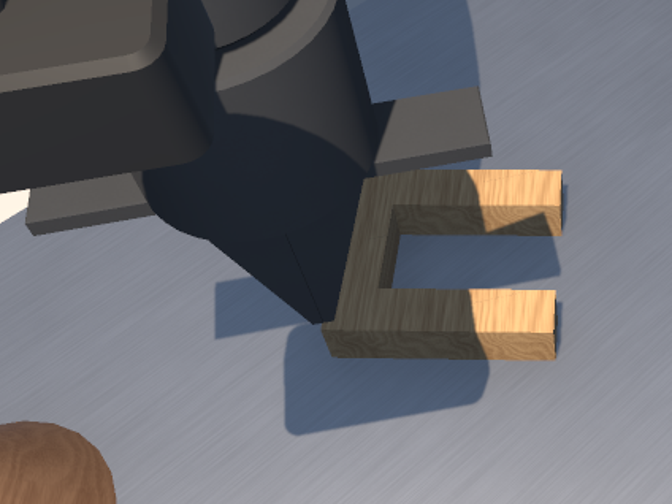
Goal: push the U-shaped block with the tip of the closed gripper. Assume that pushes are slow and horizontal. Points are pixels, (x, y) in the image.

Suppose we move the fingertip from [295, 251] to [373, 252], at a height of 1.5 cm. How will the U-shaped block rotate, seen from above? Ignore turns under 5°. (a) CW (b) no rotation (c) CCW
b
